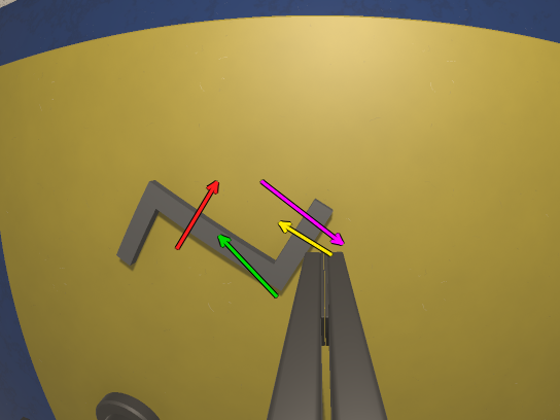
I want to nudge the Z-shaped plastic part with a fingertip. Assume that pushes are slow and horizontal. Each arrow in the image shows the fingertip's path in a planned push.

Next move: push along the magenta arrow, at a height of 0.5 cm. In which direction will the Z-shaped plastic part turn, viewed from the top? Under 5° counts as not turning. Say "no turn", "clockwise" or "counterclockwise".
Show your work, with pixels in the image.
The push goes from (262, 181) to (341, 243).
In the image, it goes mostly right.
The center of mass is at (214, 234).
The push's line passes above the center of mass.
Pushing right, above the center of mass, turns it clockwise.
Answer: clockwise
